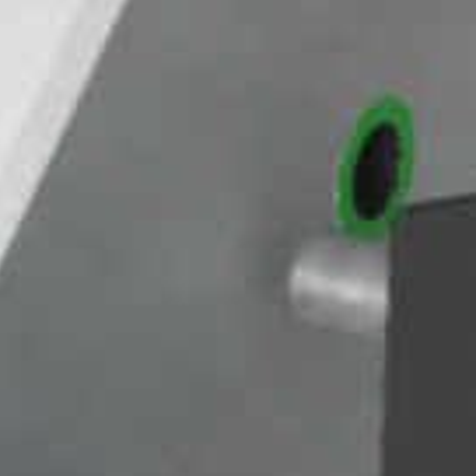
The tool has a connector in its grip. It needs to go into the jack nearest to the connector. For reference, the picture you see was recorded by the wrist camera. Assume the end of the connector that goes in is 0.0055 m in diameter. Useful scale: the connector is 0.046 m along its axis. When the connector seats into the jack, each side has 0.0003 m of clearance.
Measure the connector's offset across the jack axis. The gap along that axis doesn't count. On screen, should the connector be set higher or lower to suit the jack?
higher
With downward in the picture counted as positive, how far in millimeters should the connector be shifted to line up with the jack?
-7 mm
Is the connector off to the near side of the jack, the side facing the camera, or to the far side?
near
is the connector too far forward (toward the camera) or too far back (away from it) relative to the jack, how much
too far forward, 8 mm
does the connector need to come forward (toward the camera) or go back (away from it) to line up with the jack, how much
back, 8 mm
